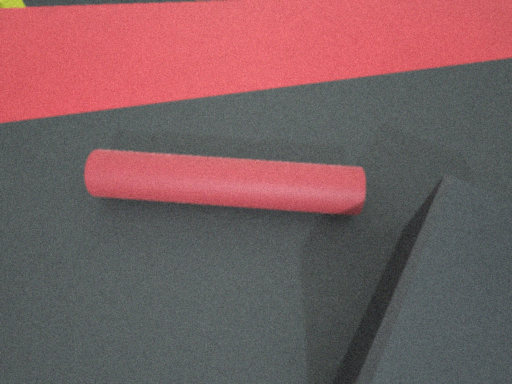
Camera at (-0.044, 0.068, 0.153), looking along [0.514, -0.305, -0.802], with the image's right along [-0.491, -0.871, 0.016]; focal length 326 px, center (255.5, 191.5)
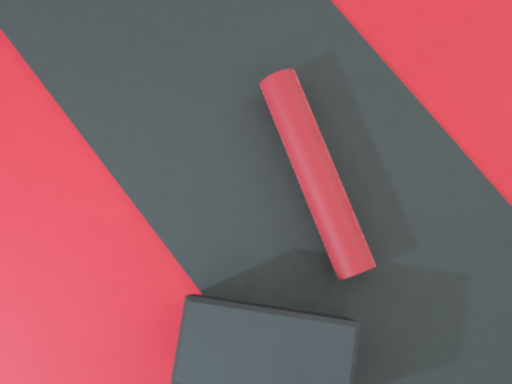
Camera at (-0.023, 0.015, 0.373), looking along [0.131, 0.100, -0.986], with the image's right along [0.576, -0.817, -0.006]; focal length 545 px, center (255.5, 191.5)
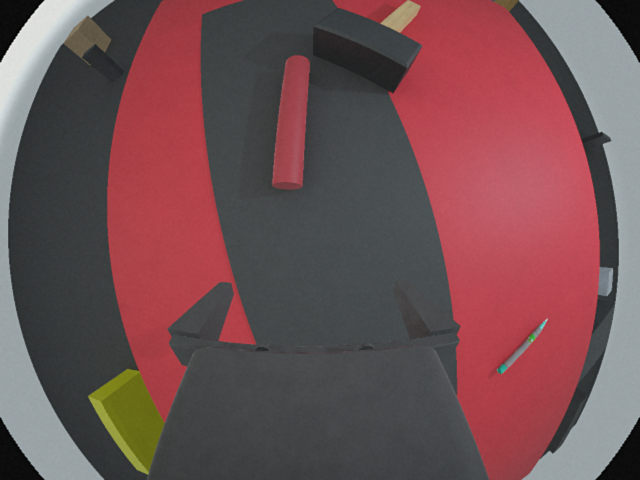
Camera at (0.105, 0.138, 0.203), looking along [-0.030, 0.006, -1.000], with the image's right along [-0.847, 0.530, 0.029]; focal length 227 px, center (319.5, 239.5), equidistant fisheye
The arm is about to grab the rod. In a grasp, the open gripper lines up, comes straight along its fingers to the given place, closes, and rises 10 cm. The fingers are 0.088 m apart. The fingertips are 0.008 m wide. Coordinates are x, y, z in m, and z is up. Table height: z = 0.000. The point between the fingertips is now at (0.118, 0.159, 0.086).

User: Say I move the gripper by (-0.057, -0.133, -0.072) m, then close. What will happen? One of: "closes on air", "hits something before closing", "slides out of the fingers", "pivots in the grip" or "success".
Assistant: success
